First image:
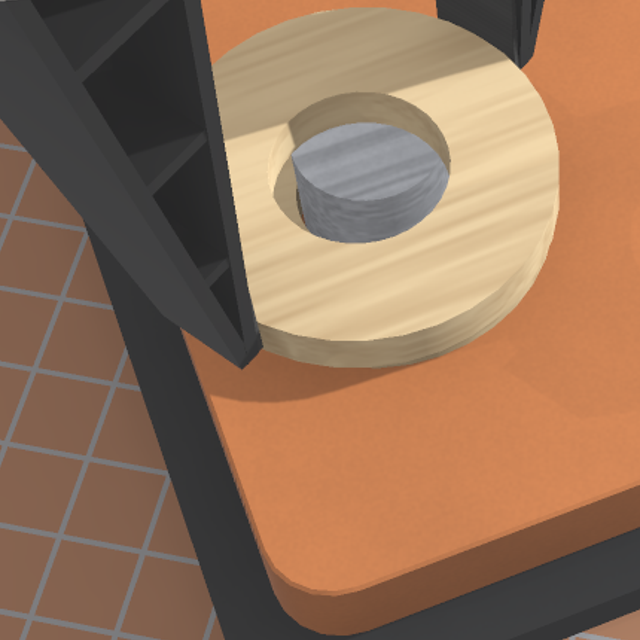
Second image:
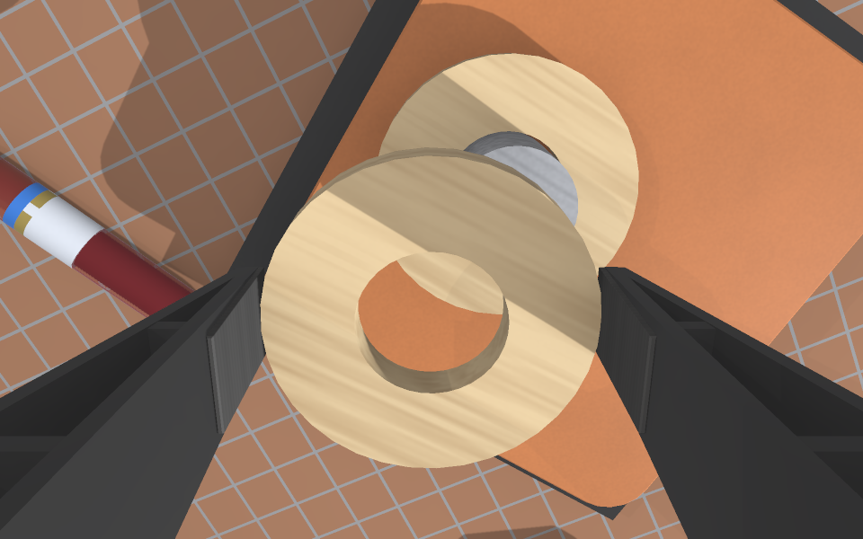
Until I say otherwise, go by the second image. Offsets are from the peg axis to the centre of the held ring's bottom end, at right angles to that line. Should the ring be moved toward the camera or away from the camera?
toward the camera

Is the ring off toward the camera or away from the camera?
away from the camera

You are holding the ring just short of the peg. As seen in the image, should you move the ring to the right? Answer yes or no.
Yes
